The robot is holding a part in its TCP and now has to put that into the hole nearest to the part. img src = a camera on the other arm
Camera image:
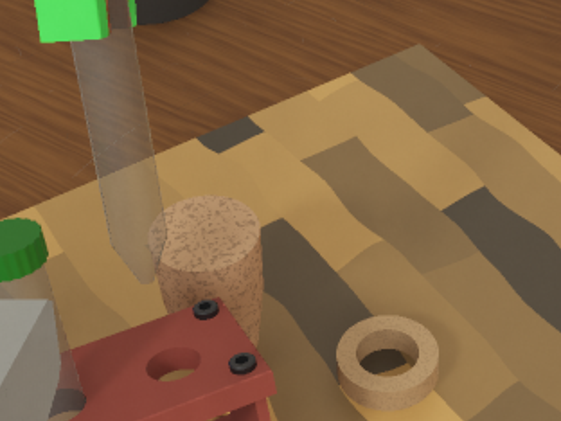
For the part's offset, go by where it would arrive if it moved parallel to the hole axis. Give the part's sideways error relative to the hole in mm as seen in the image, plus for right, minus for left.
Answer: -1 mm

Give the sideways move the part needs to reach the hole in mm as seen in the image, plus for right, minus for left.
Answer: +1 mm

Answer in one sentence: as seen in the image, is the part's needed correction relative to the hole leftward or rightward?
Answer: Its needed correction is rightward.

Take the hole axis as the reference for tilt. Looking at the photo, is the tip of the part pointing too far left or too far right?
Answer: It's pointing too far left.

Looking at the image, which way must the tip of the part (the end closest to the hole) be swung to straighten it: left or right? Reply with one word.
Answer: right
